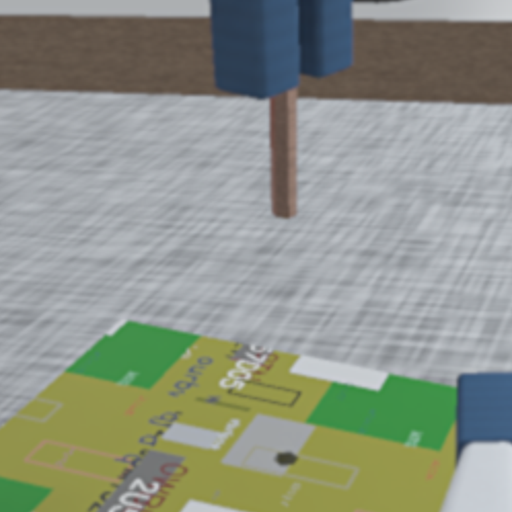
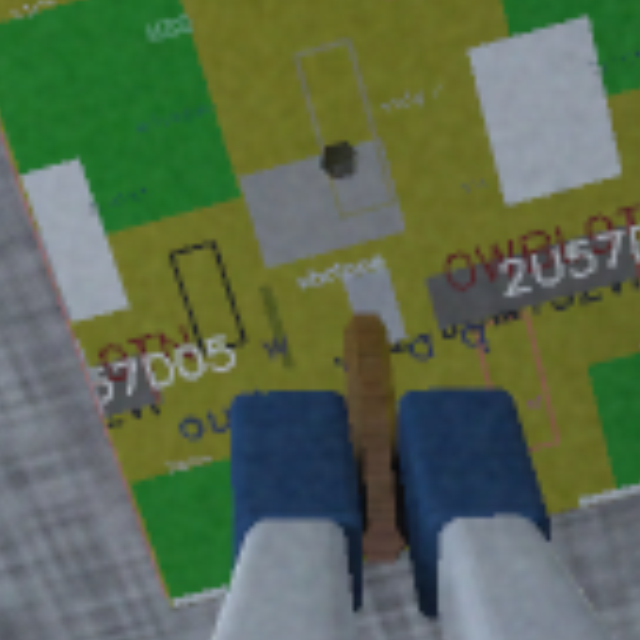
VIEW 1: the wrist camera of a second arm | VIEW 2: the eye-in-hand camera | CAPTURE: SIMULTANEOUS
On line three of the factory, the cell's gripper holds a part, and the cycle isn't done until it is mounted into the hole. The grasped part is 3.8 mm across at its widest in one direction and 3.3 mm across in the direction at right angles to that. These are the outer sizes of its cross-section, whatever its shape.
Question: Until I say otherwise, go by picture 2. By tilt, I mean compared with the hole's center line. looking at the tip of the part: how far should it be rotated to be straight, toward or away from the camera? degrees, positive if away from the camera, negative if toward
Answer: +2°

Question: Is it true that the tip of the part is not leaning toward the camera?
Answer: No
